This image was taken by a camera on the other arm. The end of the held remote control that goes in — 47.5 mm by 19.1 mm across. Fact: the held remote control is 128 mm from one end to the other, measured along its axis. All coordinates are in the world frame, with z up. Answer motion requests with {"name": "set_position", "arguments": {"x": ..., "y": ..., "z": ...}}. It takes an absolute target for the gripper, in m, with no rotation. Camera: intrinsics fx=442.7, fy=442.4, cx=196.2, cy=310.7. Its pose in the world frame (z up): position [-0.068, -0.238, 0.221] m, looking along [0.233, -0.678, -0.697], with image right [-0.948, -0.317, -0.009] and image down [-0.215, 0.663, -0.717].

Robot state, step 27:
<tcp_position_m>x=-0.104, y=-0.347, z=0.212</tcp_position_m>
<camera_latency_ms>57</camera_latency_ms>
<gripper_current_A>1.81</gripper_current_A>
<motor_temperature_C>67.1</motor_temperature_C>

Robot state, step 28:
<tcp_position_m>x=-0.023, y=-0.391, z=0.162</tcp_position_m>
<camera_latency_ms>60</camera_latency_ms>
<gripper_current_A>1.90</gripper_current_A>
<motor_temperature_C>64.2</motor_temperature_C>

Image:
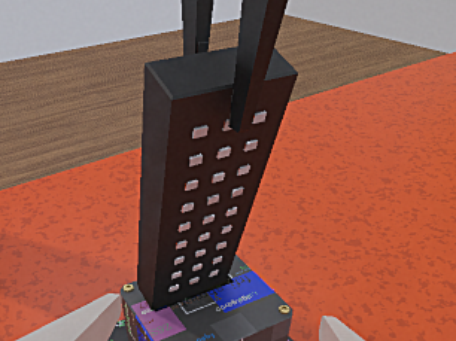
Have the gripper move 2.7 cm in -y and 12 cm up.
{"name": "set_position", "arguments": {"x": -0.023, "y": -0.418, "z": 0.282}}
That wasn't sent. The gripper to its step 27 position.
{"name": "set_position", "arguments": {"x": -0.104, "y": -0.347, "z": 0.212}}
